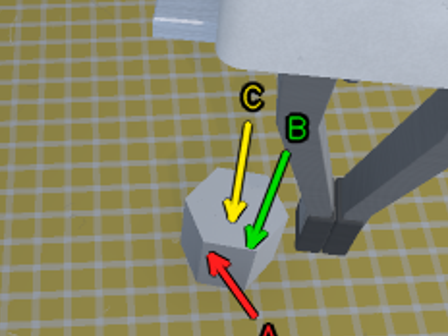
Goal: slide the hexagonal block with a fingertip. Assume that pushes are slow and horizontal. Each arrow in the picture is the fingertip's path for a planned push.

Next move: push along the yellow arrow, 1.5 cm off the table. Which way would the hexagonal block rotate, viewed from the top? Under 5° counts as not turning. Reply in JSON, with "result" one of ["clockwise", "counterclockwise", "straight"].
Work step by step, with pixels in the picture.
The push goes from (248, 124) to (232, 218).
In the picture, it goes mostly down.
The center of mass is at (231, 230). Projected to the push's height, it's at (229, 235).
The push's line passes through the center of mass.
Pushing down, through the center of mass, slides it with almost no turn.
Answer: {"result": "straight"}
